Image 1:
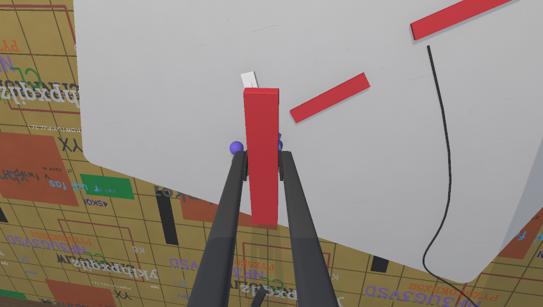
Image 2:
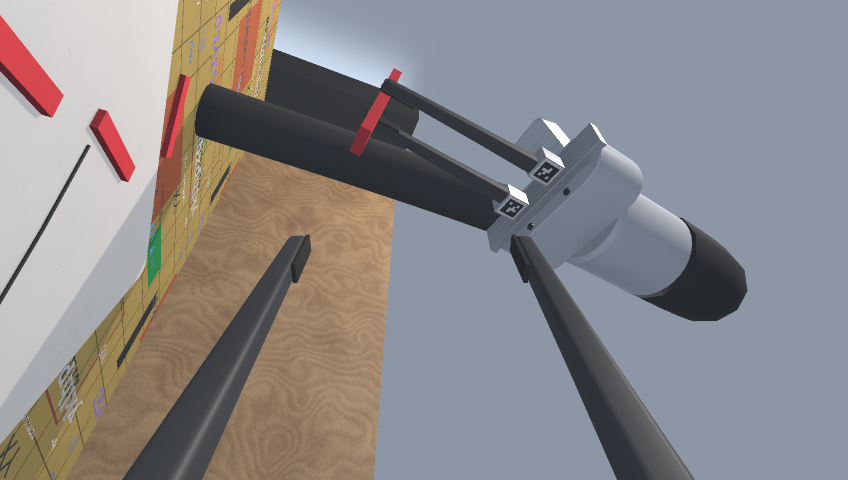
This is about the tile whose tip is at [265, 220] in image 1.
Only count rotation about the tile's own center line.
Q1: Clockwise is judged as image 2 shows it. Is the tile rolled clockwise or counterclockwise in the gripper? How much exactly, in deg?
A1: counterclockwise, 6°
